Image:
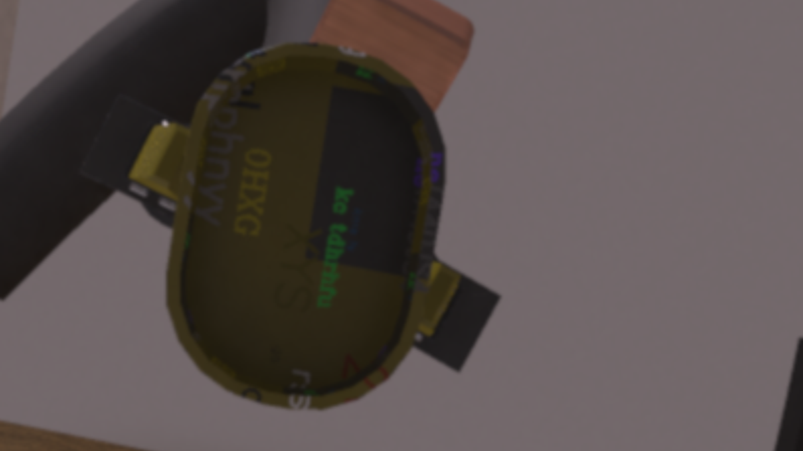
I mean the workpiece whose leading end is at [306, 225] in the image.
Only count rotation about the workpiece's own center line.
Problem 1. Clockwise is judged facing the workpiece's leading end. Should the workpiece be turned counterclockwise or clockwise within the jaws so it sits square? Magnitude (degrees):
clockwise, 18°
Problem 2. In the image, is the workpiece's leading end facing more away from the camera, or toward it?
toward
